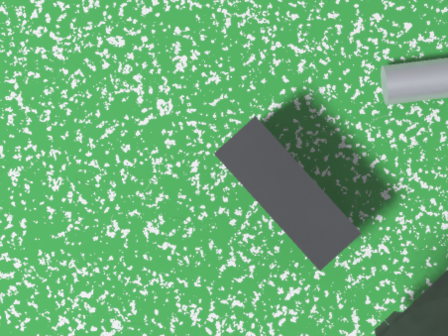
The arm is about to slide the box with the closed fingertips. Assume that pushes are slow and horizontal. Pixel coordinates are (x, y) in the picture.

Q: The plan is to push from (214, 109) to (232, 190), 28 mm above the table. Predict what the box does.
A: It slides, and turns counterclockwise by about 15° (seen from above).

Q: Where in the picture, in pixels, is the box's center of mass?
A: (285, 193)

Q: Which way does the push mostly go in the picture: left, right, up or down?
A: down
